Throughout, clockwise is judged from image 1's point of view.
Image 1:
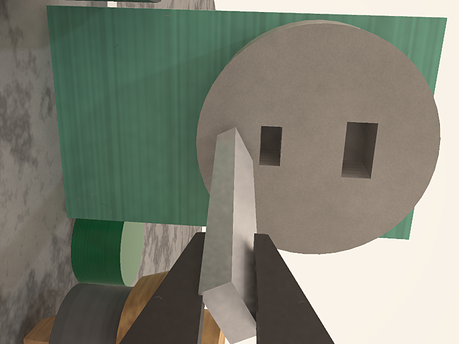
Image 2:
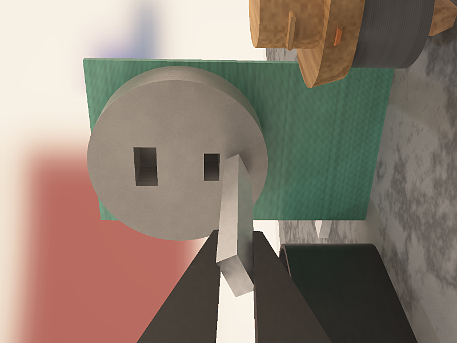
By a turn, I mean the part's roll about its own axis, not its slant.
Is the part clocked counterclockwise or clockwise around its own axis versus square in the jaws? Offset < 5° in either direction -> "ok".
counterclockwise
